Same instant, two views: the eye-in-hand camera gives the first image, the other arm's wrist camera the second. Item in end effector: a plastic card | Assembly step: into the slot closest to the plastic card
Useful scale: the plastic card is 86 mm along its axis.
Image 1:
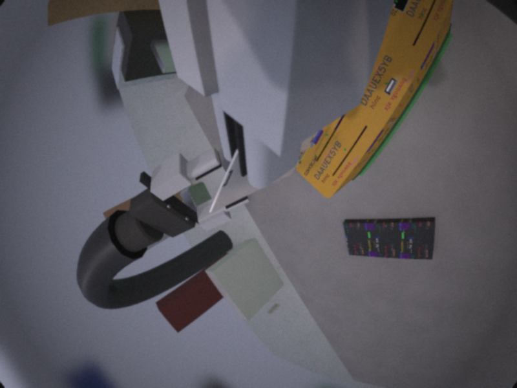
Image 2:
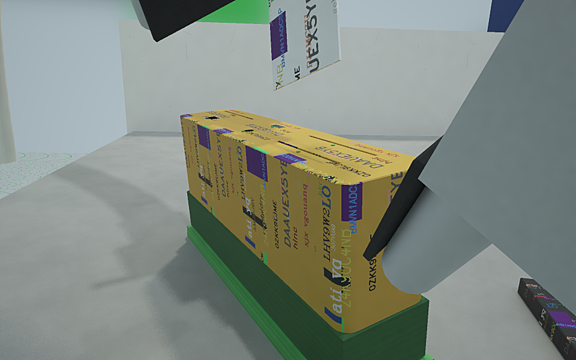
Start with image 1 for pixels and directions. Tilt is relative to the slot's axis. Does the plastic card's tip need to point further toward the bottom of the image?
No
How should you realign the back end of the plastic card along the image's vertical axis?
Tilt it down
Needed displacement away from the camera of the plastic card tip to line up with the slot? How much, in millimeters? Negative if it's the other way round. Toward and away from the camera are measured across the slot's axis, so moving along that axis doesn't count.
0.2
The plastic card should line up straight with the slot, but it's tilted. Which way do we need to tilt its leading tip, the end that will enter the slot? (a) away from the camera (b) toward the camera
b
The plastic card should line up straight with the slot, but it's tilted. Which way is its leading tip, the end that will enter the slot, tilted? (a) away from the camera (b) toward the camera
a
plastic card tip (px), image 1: (309, 144)
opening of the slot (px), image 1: (330, 137)
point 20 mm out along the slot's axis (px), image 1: (319, 141)
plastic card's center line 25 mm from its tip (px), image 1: (298, 145)
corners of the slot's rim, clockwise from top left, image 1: (344, 111), (346, 112), (317, 161), (316, 160)
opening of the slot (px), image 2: (305, 150)
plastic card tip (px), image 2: (302, 77)
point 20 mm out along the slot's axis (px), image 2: (303, 108)
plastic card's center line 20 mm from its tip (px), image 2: (300, 33)
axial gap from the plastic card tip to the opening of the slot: 33.7 mm
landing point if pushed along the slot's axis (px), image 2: (305, 150)
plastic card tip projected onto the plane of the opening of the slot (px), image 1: (330, 137)
